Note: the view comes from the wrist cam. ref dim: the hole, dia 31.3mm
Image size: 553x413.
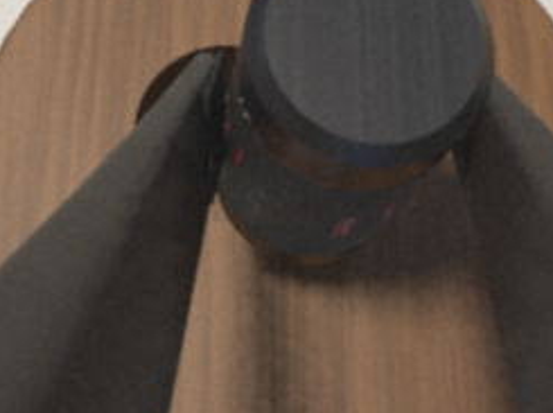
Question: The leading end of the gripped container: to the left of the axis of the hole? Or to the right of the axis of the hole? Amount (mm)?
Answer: right, 14 mm

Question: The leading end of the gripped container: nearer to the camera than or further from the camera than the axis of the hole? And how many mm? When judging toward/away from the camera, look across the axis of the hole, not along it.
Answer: nearer, 8 mm

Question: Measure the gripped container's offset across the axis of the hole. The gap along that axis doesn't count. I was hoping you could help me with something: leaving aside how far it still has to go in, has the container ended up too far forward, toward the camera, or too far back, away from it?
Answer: forward

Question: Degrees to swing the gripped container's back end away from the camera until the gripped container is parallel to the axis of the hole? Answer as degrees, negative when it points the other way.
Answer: -1

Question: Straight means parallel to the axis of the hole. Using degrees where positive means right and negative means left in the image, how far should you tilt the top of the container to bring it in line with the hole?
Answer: -2°
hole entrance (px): (225, 129)
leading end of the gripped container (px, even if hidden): (304, 174)
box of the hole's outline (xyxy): [133, 45, 314, 220]
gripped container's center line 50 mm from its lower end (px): (361, 60)
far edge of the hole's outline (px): (246, 47)
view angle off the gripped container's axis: 17 degrees
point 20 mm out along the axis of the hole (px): (229, 92)
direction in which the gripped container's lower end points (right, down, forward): [-0.15, 0.46, 0.87]
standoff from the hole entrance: 14 mm
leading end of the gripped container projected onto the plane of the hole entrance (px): (295, 195)
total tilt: 2 degrees
